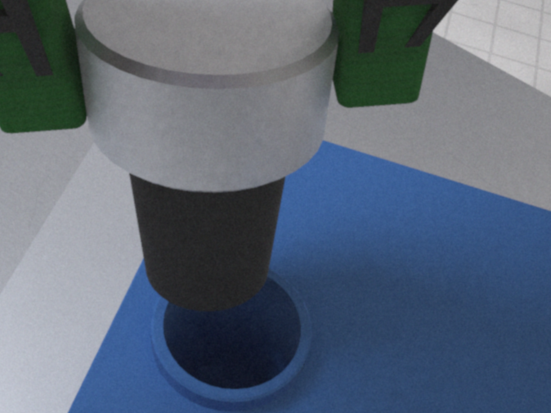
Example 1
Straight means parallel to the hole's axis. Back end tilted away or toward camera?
away
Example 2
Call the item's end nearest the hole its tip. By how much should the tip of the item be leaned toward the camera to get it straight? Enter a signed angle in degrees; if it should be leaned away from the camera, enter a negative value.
-11.3°
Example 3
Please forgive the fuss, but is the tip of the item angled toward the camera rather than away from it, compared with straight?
Yes
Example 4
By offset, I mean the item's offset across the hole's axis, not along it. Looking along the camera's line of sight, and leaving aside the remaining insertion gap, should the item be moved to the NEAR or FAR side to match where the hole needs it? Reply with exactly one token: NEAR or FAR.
NEAR
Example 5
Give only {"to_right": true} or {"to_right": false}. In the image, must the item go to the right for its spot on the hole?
{"to_right": true}
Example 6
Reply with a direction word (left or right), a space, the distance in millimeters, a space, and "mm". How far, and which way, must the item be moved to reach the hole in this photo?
right 5.2 mm
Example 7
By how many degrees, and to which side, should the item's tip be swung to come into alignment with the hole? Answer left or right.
4.0 degrees, left
